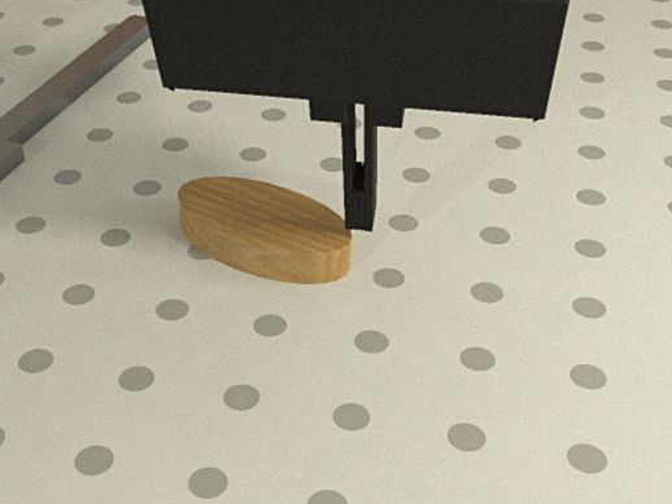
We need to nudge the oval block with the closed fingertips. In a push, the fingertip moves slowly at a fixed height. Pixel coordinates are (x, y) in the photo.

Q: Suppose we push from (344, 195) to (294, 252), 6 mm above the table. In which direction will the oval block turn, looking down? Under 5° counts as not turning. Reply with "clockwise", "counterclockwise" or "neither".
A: clockwise
